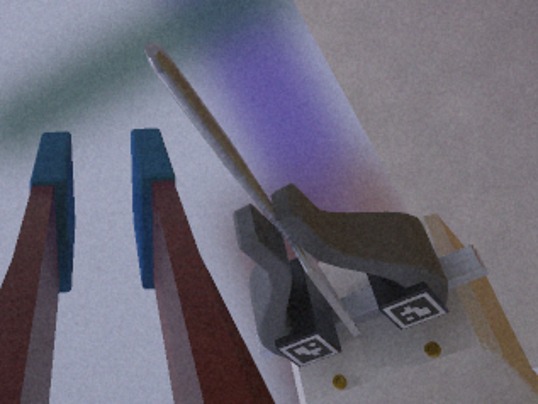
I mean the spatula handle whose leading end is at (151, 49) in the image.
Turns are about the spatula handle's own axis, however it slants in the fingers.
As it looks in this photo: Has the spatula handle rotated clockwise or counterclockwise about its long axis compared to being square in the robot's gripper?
Counterclockwise
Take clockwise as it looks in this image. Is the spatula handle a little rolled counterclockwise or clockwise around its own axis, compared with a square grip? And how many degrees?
Counterclockwise, 14°
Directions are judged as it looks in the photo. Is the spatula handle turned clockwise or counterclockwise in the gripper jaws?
Counterclockwise
